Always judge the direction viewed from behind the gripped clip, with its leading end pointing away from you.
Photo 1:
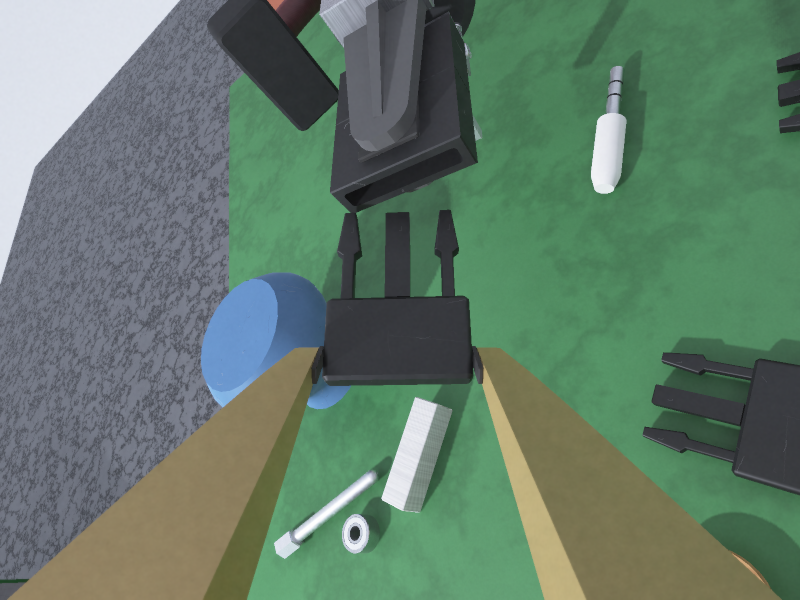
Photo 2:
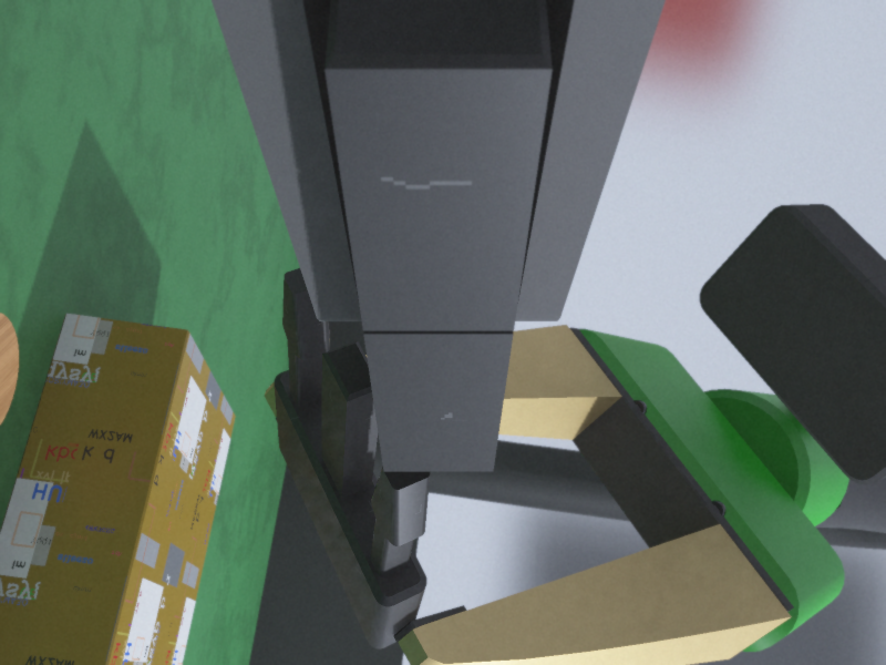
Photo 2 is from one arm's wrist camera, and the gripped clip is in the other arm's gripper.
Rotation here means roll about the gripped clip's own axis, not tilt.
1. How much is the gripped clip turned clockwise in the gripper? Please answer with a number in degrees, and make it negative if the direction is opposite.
-3
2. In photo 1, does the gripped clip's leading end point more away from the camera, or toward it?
Away
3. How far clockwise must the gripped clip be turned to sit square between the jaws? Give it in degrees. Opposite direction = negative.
3
